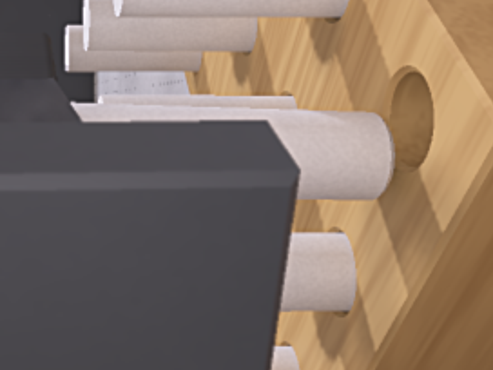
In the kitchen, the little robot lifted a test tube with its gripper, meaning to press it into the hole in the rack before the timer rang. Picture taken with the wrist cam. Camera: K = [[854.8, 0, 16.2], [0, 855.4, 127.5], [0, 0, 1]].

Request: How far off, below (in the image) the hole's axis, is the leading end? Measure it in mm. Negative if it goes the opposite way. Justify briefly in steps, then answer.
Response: Leading end at (374, 156), hole at (406, 119)
Gap along the axis ≈ 2.2 mm
Pushed straight in, it lands at (387, 156)
Its miss has a component of 37.2 px down in the image
Scale that way ≈ 5.96 px/mm
Offset = 37.2 / 5.96 = 6.2 mm
Answer: +6.2
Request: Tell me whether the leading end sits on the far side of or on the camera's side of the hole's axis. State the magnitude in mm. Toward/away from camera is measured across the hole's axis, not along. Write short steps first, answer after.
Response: Leading end at (374, 156), hole at (406, 119)
Gap along the axis ≈ 2.2 mm
Pushed straight in, it lands at (387, 156)
Its miss has a component of 19.4 px away from the camera
Scale that way ≈ 2.81 px/mm
Offset = 19.4 / 2.81 = 6.9 mm
Answer: 6.9 mm to the far side
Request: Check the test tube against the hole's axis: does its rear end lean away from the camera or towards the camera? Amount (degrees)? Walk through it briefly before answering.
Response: If it were straight, the test tube would be seen about 66° from end-on
It's seen about 63° from end-on
Its rear end leans 66 - 63 = 3° towards the camera, so its leading end points away from the camera
Answer: 3° towards
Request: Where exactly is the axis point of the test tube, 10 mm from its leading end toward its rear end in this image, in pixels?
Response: (317, 154)
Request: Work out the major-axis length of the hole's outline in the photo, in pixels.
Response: 96
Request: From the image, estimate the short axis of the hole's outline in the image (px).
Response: 46
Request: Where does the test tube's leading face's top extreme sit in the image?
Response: (375, 116)
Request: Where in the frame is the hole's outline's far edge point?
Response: (384, 120)
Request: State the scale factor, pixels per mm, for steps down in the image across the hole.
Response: 6.1
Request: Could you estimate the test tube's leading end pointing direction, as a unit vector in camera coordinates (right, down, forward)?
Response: [1.00, 0.03, 0.07]
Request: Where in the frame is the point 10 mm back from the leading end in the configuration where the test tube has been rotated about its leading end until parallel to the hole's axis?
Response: (316, 156)
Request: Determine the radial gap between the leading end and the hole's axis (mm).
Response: 9.3
